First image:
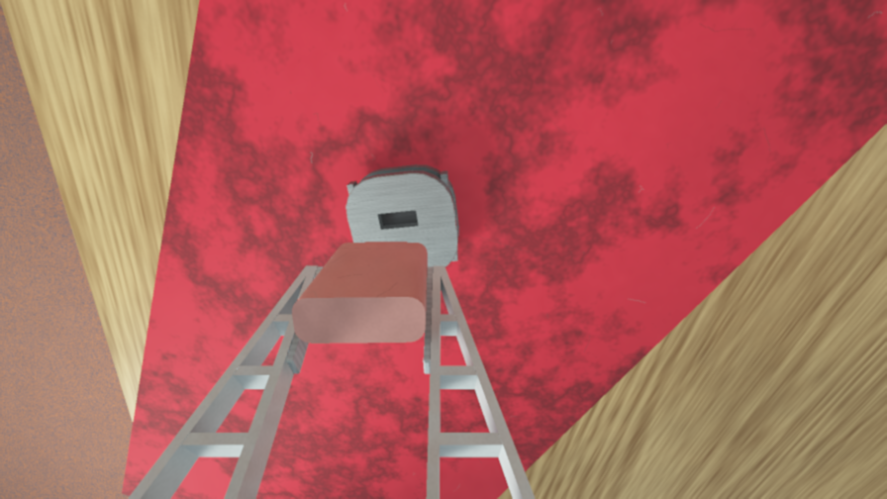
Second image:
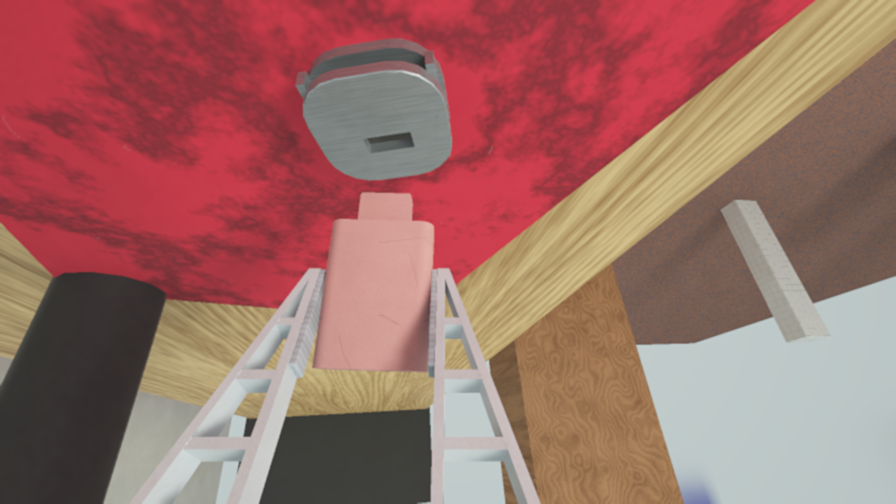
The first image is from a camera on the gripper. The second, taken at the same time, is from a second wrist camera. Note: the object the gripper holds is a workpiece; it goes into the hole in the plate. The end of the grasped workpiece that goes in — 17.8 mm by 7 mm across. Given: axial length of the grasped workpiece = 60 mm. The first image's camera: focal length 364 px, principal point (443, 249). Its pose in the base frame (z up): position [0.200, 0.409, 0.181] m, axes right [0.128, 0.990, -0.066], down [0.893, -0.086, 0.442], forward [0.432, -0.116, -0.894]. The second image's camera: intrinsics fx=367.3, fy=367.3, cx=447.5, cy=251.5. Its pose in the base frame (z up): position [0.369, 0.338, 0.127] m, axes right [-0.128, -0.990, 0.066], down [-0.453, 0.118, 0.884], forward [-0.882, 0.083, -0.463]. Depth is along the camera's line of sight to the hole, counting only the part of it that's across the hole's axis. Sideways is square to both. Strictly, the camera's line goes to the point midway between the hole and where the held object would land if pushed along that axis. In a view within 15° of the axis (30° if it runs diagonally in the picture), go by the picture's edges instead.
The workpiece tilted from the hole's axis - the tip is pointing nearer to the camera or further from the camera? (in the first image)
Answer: further

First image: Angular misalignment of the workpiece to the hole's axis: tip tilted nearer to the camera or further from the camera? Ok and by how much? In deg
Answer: further, 9°

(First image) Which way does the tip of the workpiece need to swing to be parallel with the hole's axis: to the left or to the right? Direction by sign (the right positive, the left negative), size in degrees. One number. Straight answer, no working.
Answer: 1

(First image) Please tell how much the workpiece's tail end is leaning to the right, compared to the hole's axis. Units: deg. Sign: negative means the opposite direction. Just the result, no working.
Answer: 1

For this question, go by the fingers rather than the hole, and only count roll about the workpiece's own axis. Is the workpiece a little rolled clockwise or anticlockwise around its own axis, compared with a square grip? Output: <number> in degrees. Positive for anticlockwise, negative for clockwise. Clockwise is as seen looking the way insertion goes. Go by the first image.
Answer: 0

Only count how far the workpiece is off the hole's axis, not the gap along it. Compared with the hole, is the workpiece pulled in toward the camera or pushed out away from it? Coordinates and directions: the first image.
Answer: Pushed out

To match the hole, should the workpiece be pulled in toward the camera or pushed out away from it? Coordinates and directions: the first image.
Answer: Pulled in

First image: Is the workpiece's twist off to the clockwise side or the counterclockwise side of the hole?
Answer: clockwise
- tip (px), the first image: (386, 249)
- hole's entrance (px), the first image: (398, 220)
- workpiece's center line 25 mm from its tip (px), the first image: (378, 271)
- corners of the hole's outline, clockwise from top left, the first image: (377, 213), (415, 210), (418, 226), (380, 229)
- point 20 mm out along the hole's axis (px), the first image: (389, 236)
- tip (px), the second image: (387, 197)
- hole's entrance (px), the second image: (389, 143)
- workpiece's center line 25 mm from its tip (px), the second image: (381, 262)
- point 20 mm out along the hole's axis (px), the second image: (389, 182)
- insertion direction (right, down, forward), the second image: [-0.07, -0.88, 0.46]
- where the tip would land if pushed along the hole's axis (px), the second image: (388, 139)
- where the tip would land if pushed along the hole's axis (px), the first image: (398, 223)

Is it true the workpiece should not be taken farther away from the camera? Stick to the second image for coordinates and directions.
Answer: No
